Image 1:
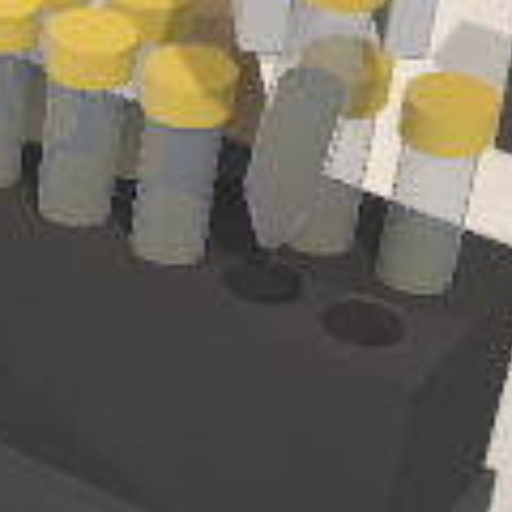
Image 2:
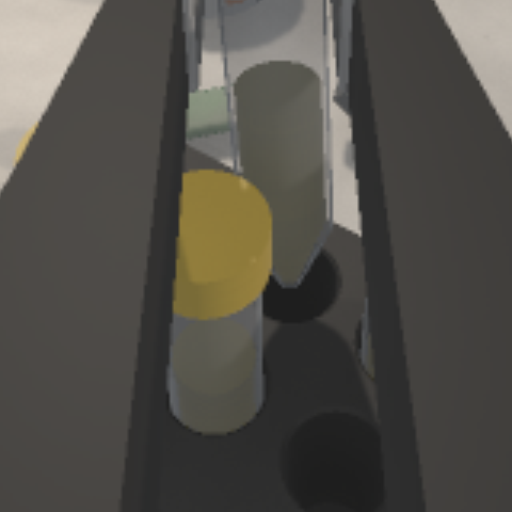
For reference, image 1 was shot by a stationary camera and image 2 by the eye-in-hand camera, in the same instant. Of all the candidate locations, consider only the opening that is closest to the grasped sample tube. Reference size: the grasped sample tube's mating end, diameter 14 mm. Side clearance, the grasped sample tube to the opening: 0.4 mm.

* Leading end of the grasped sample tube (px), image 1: (268, 244)
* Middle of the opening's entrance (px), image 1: (264, 279)
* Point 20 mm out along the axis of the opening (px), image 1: (279, 188)
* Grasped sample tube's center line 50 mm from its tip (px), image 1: (327, 27)
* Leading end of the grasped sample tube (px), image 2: (289, 279)
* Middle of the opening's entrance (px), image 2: (291, 279)
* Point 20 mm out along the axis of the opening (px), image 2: (292, 199)
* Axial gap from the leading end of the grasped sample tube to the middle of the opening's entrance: 5.4 mm
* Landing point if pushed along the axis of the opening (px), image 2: (289, 299)
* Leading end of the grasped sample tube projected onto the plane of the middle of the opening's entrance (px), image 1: (264, 268)
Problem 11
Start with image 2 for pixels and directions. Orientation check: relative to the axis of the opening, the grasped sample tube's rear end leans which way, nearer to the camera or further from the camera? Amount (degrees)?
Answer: Further, 8°
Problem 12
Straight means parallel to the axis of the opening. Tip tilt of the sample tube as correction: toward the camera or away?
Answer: As correction, the tip should be tilted 8° away from the camera.
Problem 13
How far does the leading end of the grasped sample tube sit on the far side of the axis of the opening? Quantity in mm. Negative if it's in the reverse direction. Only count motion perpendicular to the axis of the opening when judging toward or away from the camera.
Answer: -3.7
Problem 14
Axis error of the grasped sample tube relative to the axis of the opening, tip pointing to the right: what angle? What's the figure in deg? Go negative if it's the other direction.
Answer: +3
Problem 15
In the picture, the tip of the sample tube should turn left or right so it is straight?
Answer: left
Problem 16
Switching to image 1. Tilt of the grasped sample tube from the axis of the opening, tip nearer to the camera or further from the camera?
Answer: Further
